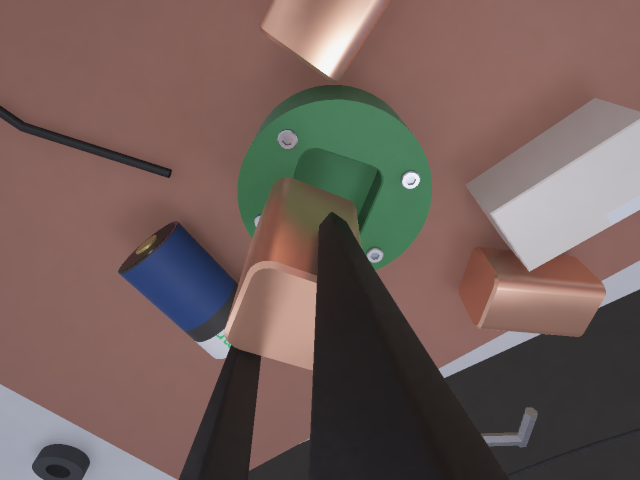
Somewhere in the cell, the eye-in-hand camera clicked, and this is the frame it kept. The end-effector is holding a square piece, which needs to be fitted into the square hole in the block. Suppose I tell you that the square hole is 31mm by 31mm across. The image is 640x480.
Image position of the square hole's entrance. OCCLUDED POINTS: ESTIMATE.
(332, 197)
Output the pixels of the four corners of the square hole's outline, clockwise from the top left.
(304, 145), (387, 172), (356, 242), (280, 220)
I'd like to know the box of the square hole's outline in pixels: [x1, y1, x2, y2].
[280, 145, 387, 242]
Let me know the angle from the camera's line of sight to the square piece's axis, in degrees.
30 degrees
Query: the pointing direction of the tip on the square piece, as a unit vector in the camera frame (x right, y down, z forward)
[0.01, -0.53, 0.85]
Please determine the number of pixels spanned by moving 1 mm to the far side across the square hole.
2.5
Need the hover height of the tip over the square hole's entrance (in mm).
10.5 mm
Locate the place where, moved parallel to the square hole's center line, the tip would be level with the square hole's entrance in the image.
(304, 211)
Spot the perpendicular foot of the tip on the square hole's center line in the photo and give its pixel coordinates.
(333, 209)
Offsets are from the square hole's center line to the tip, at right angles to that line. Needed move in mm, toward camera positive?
5.8 mm
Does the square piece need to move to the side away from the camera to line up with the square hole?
No
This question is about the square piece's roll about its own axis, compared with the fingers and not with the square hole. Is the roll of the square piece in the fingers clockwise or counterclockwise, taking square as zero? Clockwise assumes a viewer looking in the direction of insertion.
counterclockwise
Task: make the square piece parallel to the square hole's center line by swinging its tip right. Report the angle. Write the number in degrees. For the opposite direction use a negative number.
-1
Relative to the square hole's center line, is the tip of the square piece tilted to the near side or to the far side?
near side
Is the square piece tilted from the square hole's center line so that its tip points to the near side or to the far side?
near side
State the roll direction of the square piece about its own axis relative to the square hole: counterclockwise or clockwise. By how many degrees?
clockwise, 4 degrees
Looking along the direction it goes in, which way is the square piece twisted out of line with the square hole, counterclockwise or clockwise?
It's twisted 4° clockwise out of line.
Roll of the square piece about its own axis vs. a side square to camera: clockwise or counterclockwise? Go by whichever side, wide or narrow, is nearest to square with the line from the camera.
clockwise
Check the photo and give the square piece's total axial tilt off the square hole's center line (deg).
2 degrees
